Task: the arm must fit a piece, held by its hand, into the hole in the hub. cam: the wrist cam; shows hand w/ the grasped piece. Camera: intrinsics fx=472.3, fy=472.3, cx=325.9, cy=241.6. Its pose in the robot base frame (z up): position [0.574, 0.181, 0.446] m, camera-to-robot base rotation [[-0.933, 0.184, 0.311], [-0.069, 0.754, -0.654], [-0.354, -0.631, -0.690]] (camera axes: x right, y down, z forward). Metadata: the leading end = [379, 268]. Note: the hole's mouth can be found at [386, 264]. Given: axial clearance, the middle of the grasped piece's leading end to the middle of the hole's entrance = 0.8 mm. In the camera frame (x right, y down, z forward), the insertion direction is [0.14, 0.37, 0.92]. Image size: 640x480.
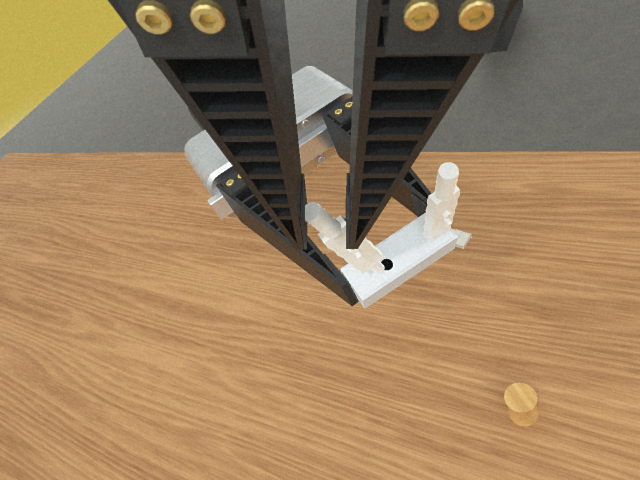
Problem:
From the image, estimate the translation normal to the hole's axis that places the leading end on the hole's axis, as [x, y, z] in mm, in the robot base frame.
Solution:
[-3.4, -2.0, -0.1]
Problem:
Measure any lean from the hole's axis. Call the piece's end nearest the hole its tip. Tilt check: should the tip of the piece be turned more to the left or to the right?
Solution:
left
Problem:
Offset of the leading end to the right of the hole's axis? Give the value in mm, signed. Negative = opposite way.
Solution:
-3.5
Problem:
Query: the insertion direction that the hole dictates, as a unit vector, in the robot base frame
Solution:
[0.23, -0.33, -0.92]
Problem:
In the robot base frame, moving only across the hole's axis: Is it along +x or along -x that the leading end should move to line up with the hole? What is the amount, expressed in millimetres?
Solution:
-x, 3.4 mm
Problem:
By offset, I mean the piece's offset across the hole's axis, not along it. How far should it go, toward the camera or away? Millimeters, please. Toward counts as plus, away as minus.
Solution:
-1.9 mm
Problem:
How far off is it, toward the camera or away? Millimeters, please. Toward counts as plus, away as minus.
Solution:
+1.9 mm
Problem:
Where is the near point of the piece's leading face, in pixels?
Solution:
[379, 274]
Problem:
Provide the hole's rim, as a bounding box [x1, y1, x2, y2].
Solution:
[380, 258, 393, 270]
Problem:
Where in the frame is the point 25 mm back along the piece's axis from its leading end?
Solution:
[357, 250]
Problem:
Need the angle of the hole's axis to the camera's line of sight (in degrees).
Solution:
19°
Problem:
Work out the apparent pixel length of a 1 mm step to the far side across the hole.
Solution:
2.1
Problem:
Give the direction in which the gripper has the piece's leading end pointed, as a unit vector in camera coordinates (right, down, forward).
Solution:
[0.44, 0.34, 0.83]
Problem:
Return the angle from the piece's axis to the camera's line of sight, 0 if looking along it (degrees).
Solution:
27°
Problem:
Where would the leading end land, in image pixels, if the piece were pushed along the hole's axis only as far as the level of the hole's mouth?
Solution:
[379, 269]
